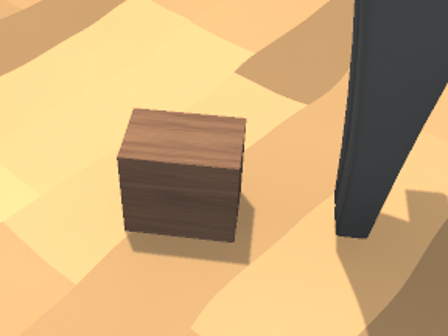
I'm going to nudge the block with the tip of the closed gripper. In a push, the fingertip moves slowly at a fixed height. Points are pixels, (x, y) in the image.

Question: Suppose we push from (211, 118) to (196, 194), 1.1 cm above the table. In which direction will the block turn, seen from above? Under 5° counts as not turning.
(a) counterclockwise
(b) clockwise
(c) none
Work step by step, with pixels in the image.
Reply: In the image, it goes mostly down.
The center of mass is at (184, 175). Projected to the push's height, it's at (184, 185).
The push's line passes right of the center of mass.
Pushing down, right of the center of mass, turns it clockwise.
Answer: b
